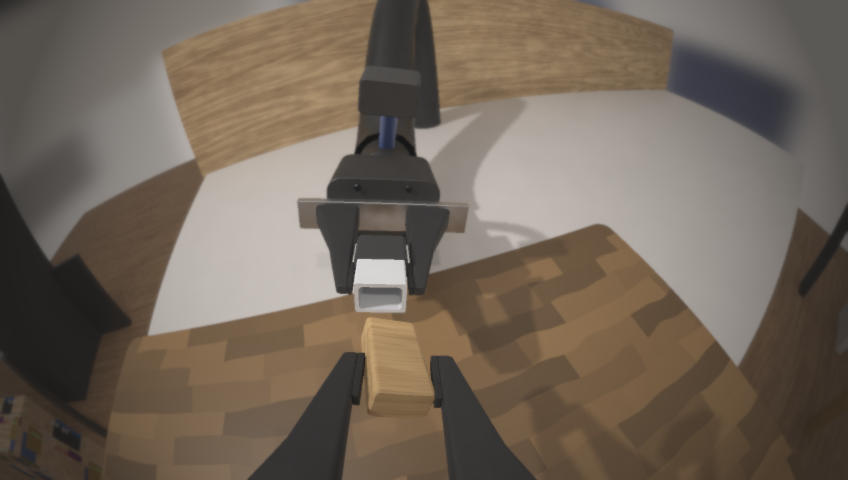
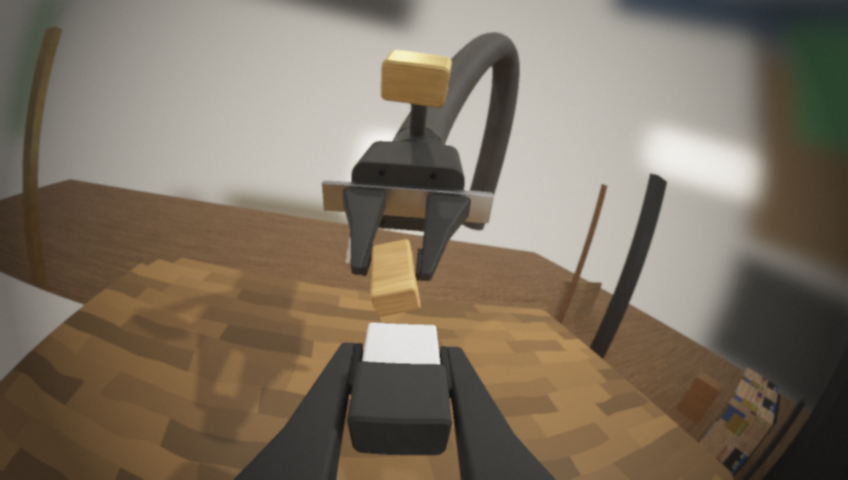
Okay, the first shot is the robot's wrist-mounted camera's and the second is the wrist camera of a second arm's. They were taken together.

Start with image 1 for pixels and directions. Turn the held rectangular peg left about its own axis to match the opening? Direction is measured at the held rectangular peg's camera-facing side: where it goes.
yes
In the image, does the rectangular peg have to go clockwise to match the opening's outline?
No.
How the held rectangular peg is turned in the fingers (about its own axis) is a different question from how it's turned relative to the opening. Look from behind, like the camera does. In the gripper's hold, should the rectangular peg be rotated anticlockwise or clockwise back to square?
It should be rotated anticlockwise by 14 degrees.
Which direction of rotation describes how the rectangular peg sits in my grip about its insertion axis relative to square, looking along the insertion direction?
Clockwise
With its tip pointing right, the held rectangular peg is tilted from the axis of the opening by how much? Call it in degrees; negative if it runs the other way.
-5
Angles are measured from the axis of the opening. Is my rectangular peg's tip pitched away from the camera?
Yes.
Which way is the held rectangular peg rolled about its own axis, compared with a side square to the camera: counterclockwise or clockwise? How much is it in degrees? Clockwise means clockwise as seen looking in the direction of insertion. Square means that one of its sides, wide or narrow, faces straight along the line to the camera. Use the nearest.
22° clockwise
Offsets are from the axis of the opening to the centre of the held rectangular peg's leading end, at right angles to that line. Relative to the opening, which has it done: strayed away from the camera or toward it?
toward
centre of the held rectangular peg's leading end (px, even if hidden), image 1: (387, 332)
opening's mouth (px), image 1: (380, 298)
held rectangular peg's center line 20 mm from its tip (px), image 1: (394, 367)
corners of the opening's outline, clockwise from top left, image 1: (357, 286), (402, 287), (401, 309), (359, 309)
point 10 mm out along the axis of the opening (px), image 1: (380, 314)
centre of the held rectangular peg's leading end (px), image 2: (395, 304)
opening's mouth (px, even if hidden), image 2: (401, 342)
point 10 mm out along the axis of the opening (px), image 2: (402, 325)
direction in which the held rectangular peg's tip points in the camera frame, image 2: [0.12, 0.51, -0.85]
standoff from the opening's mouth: 22 mm
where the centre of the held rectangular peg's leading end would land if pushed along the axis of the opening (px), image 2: (393, 338)
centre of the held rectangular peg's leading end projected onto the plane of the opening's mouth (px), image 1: (386, 296)
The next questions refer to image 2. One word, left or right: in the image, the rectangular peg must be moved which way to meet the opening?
right
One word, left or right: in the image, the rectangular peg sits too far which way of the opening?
left
